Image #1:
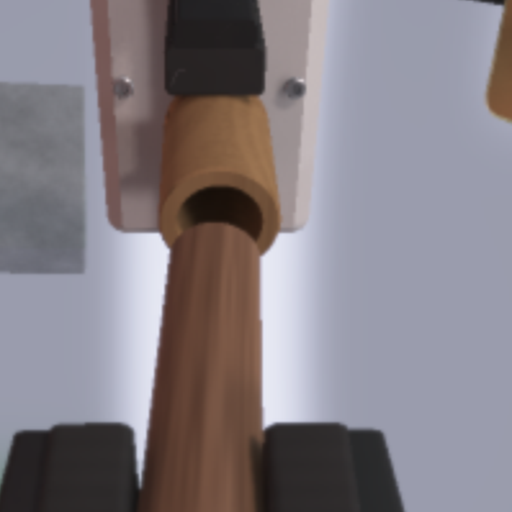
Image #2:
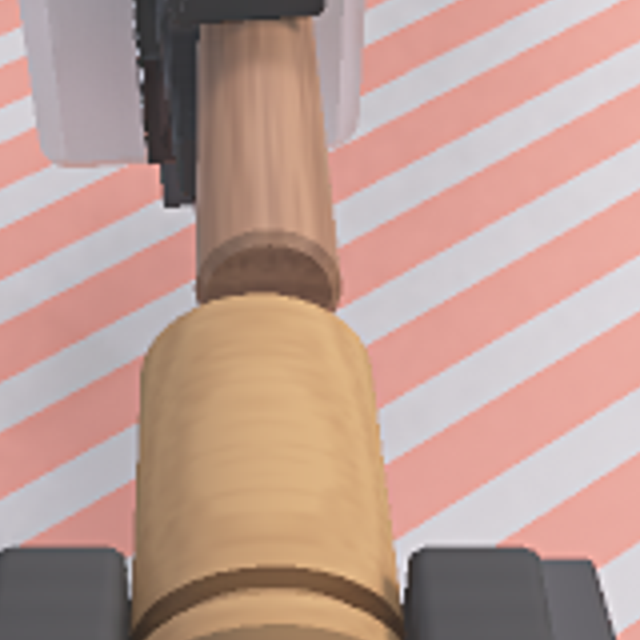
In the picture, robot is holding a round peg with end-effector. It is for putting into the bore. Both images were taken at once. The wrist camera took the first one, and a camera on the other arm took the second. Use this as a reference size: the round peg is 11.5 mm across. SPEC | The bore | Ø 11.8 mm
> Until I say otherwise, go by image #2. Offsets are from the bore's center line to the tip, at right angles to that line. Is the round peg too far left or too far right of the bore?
right

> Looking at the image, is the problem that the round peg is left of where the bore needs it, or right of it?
It's right of it.

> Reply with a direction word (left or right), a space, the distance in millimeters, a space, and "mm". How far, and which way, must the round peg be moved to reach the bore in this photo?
left 1 mm

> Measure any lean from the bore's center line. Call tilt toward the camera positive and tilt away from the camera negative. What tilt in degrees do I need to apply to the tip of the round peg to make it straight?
-3°

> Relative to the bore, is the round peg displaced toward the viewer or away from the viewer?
Away from the viewer

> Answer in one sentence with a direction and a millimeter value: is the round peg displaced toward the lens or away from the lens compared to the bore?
It is displaced 1 mm away from the lens.

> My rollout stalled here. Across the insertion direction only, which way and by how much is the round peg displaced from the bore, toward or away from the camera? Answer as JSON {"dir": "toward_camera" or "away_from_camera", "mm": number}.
{"dir": "away_from_camera", "mm": 1}
